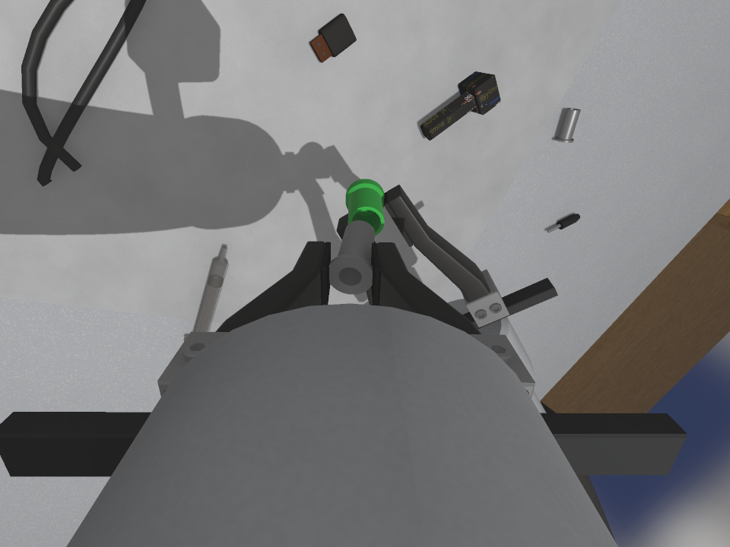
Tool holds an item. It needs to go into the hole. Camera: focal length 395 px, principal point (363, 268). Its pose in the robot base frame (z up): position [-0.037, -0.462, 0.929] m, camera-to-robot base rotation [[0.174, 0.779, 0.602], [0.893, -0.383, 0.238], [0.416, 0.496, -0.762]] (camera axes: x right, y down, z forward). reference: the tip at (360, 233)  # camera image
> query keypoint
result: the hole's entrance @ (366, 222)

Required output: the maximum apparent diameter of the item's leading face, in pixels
30 px
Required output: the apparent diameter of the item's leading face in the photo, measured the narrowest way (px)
25 px
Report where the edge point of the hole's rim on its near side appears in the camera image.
(365, 209)
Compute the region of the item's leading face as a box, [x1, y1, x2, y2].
[344, 220, 375, 246]
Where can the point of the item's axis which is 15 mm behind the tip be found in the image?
(355, 254)
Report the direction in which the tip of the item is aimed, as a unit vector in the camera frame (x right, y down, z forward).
[0.12, -0.61, 0.79]
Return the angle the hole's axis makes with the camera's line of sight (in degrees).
31°
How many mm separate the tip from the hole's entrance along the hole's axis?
10.3 mm
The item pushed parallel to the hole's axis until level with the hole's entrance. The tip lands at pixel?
(359, 220)
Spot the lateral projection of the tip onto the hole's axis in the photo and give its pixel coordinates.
(366, 235)
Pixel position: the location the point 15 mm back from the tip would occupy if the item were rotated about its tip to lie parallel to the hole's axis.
(360, 254)
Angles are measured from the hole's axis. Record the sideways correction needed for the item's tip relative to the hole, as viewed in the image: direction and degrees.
Left, 8°
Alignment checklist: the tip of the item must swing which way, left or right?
left
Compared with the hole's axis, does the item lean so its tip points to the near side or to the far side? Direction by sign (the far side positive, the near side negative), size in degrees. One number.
0
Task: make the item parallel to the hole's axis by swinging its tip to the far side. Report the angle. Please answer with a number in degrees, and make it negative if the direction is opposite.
0
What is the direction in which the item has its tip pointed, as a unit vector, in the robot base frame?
[0.02, 0.52, -0.85]
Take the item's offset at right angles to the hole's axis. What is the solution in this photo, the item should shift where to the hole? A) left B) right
B
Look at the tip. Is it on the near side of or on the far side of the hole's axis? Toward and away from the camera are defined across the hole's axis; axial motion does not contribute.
near side
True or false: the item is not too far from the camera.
True
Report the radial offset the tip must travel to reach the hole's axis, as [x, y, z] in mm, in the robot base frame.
[1.4, 2.4, 1.1]
